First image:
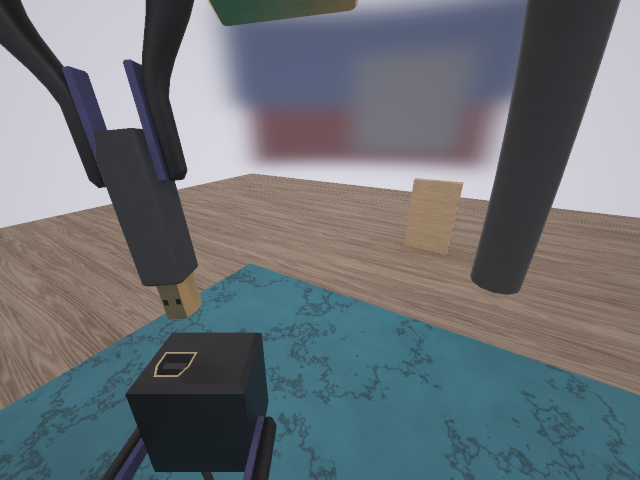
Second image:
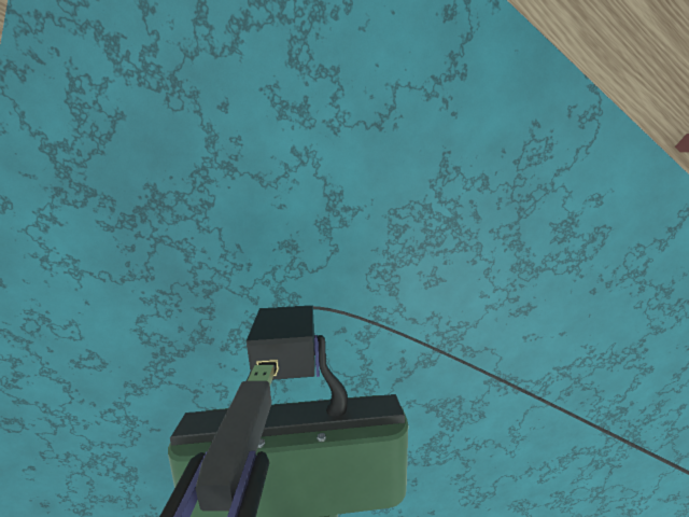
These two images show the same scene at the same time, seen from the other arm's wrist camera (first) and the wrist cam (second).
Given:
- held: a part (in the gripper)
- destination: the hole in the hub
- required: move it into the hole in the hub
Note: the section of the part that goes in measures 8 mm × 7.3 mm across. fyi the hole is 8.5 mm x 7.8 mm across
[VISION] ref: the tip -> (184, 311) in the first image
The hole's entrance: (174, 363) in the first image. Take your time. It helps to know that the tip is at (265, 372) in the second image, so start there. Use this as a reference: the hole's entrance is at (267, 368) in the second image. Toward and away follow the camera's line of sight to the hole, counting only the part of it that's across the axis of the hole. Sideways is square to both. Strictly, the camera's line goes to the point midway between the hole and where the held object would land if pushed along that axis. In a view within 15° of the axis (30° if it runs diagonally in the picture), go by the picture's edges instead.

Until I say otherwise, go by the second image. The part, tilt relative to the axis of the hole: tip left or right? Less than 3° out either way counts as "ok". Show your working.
Tip at (265, 372)
30 mm back along its center line: (241, 432)
If it were straight, that would be at (249, 433)
The difference has a component of 8.7 px left
At about 3.12 px/mm, that's 8.7 / 3.12 = 2.8 mm
Its tail end leans asin(2.8 / 30) = 5° that way, so its tip points right
So: Right
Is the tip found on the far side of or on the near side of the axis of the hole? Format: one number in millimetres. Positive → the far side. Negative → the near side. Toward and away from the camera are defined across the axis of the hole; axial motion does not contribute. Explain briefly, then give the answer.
The second image: tip at (265, 372), hole at (267, 368)
The first image: tip at (184, 311), hole at (174, 363)
Let g be the gap along the axis, d the offset away from the second image's camera, and s the offset to the right in the second image
s ≈ -0.9 mm
In the second image it looks 1.6 mm out along the axis: 0.62 g + 0.78 d = 1.6
In the first image it looks 12.9 mm out along the axis: 0.76 g - 0.39 d - 0.52 s = 12.9
Solving: g = 12.4 mm, d = -7.8 mm
So: -7.8
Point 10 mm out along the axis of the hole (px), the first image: (166, 336)
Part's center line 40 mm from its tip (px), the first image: (140, 174)
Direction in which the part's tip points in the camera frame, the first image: [0.09, 0.93, 0.35]
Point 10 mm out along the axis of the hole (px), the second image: (264, 383)
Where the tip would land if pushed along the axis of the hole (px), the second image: (269, 354)
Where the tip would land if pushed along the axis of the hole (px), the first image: (191, 344)
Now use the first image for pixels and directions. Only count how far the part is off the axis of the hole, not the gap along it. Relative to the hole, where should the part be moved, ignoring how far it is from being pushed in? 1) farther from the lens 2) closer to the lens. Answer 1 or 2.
2
